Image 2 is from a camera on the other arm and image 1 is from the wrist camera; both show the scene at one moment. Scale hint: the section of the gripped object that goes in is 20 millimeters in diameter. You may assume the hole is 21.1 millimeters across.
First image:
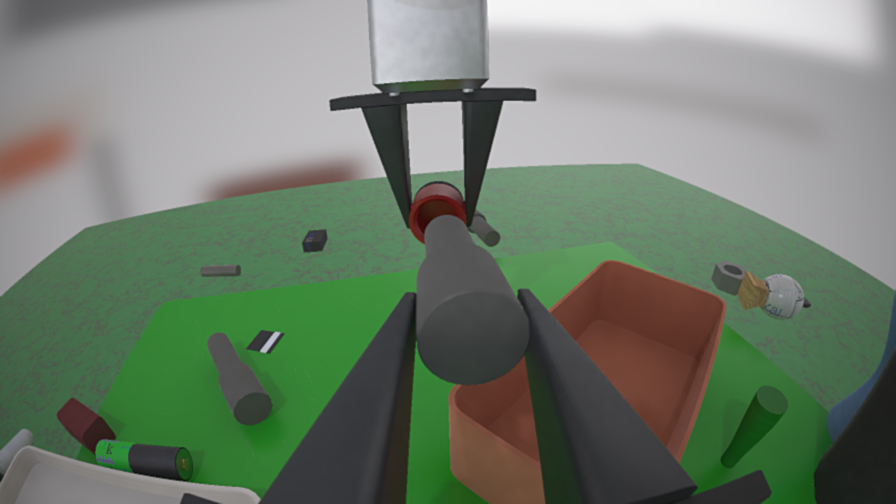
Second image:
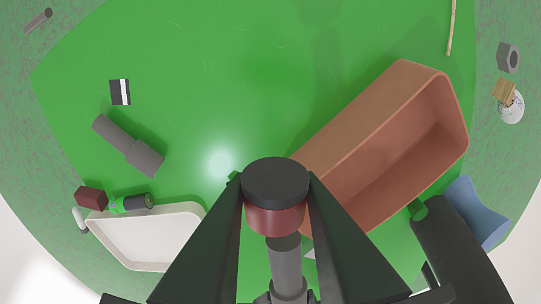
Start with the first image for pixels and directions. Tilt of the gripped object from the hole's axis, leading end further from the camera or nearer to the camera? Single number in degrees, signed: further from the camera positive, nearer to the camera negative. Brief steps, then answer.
If it were straight, the gripped object would be seen about 25° from end-on
It's seen about 17° from end-on
Its rear end leans 25 - 17 = 8° nearer to the camera, so its leading end points further from the camera
So: 8
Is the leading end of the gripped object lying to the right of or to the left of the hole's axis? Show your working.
Leading end at (446, 236), hole at (437, 221)
Gap along the axis ≈ 20.0 mm
Pushed straight in, it lands at (446, 219)
Its miss has a component of 9.3 px to the right
Scale that way ≈ 1.99 px/mm
Offset = 9.3 / 1.99 = 4.7 mm
So: Right
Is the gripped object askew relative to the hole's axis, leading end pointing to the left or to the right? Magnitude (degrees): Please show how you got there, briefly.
Leading end at (446, 236)
50 mm back along its center line: (458, 280)
If it were straight, that would be at (445, 300)
The difference has a component of 12.0 px to the right
At about 3.04 px/mm, that's 12.0 / 3.04 = 3.9 mm
Its rear end leans asin(3.9 / 50) = 4° that way, so its leading end points to the left
So: Left, 4°
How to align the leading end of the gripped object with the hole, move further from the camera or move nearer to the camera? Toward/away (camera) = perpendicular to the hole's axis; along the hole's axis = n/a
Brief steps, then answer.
The first image: leading end at (446, 236), hole at (437, 221)
The second image: leading end at (283, 238), hole at (274, 213)
Let g be the gap along the axis, d the offset away from the first image's camera, and s the offset to the right in the first image
s ≈ 4.7 mm
In the first image it looks 6.3 mm out along the axis: 0.39 g + 0.92 d - 0.03 s = 6.3
In the second image it looks 14.0 mm out along the axis: 0.66 g - 0.74 d - 0.1 s = 14.0
Solving: g = 20.2 mm, d = -1.6 mm
So: Further
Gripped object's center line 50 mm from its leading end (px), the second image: (287, 284)
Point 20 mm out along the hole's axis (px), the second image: (274, 236)
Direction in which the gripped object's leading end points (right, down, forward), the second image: [-0.10, -0.91, -0.41]
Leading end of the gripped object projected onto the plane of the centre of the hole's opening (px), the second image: (284, 214)
